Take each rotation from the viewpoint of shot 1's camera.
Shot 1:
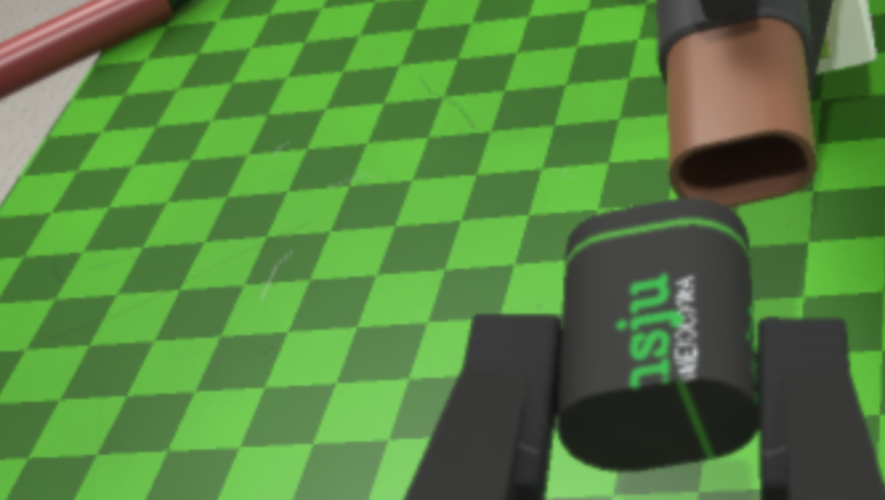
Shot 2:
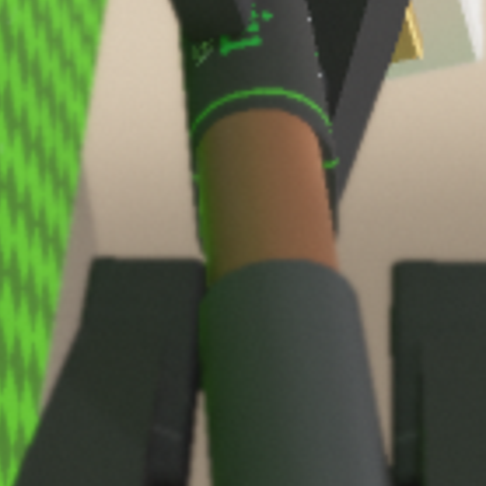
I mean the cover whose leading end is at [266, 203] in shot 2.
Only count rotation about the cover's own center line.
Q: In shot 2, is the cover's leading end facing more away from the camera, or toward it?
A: toward

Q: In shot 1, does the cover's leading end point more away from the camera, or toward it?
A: away

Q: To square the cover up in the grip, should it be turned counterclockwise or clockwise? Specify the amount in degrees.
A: clockwise, 14°
